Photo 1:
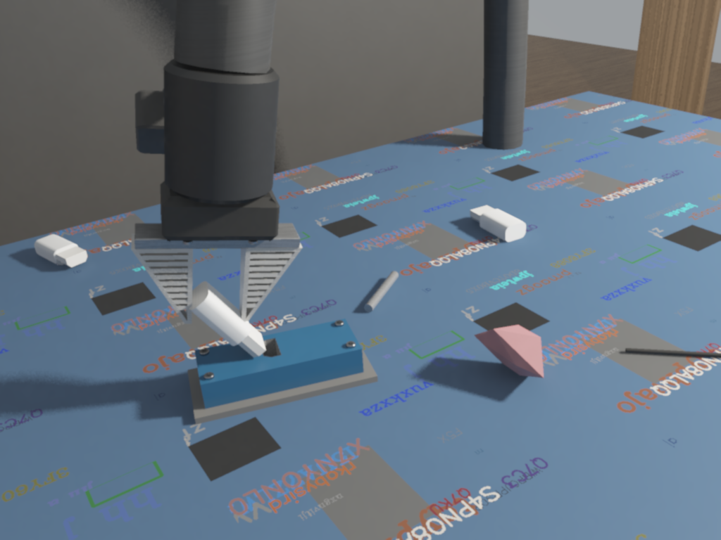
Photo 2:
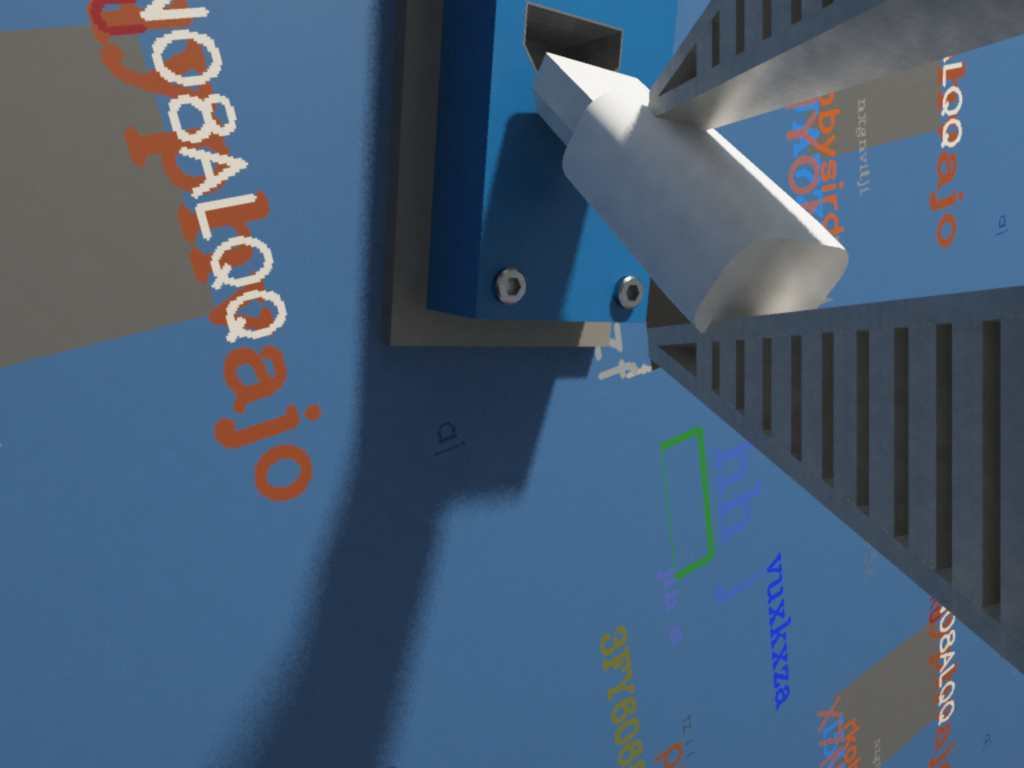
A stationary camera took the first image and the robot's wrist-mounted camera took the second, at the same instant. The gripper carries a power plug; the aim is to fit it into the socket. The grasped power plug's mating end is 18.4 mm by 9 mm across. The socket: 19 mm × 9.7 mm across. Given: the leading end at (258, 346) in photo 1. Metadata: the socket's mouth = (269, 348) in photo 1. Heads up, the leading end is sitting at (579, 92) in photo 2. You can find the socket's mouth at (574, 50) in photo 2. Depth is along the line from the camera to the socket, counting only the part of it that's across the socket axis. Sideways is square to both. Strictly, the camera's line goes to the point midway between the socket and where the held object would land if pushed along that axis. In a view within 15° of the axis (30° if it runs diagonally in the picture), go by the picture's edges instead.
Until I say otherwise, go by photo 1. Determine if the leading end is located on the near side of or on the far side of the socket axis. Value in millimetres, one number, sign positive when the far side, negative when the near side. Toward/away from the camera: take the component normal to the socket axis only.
-0.6

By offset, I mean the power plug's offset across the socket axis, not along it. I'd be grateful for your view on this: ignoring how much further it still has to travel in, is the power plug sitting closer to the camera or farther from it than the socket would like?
closer
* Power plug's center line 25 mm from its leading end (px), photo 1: (229, 322)

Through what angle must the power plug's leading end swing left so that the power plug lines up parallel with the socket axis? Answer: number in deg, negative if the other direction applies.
34

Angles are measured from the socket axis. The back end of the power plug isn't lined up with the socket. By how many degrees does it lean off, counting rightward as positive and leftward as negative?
-34°
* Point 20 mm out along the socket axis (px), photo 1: (265, 320)
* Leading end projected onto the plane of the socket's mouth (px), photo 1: (258, 350)
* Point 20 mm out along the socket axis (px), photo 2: (661, 24)
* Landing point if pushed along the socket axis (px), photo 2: (570, 94)

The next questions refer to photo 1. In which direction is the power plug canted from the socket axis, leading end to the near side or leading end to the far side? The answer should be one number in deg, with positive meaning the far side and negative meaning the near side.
3

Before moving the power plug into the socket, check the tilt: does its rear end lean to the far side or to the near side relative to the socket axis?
Near side
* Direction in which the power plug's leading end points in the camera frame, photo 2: [-0.40, -0.70, 0.60]
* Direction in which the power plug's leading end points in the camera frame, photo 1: [0.58, 0.63, 0.52]

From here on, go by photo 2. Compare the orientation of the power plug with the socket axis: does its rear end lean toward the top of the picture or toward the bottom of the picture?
Down
